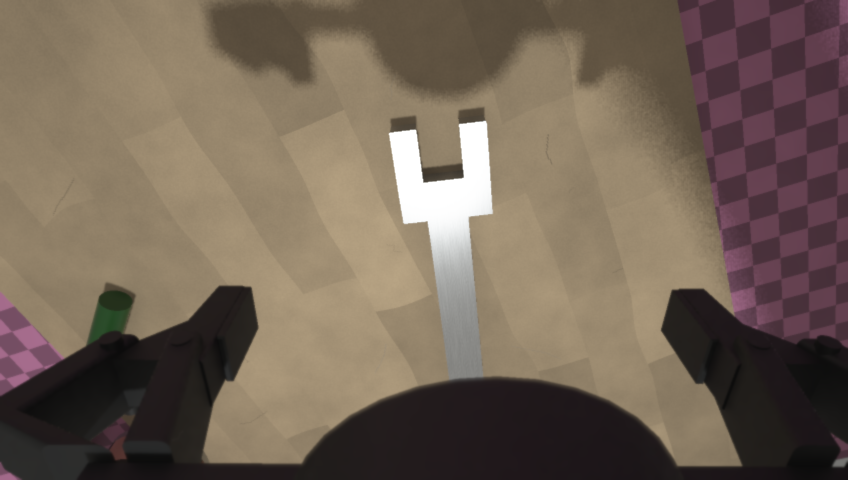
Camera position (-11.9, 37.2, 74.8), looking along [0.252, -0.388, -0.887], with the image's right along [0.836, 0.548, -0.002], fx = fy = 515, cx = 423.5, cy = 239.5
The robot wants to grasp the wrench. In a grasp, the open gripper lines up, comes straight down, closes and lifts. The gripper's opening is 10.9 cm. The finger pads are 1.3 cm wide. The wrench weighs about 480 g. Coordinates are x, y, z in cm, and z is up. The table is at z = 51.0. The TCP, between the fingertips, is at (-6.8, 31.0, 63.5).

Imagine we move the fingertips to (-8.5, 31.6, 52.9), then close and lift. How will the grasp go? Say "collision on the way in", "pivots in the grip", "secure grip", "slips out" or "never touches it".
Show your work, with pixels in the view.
Open fingertips: (296, 139) and (546, 141)
Their height above the table: 1.9 cm
Way in: clear.
Between the pads: nothing. They close 0.8 cm short of it.
Answer: never touches it

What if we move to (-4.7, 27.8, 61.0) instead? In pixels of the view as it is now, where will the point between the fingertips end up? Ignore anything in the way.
(451, 358)

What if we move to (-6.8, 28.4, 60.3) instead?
(410, 305)

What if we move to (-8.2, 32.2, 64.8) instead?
(441, 276)

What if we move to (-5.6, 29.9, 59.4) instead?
(462, 278)

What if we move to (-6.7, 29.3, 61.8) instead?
(426, 316)

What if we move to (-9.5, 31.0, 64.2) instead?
(371, 273)

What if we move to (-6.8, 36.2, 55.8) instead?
(529, 85)

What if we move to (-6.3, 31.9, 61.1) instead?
(485, 250)
